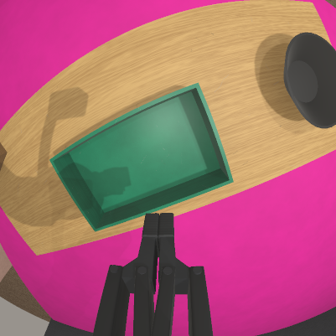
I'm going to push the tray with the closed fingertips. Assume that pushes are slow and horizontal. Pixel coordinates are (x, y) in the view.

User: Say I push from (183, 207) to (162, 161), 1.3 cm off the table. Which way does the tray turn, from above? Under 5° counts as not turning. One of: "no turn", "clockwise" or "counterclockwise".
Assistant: counterclockwise
